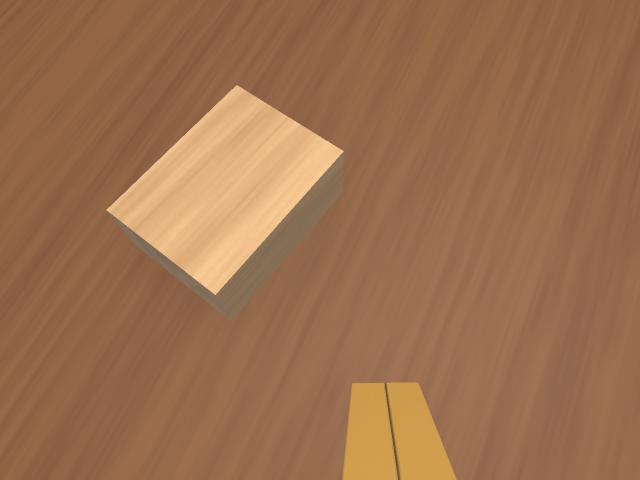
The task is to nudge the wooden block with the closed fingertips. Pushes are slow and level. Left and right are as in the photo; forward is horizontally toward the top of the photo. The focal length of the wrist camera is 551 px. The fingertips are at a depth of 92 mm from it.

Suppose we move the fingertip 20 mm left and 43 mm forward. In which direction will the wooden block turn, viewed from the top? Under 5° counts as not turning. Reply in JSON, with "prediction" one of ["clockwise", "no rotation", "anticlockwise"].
{"prediction": "anticlockwise"}
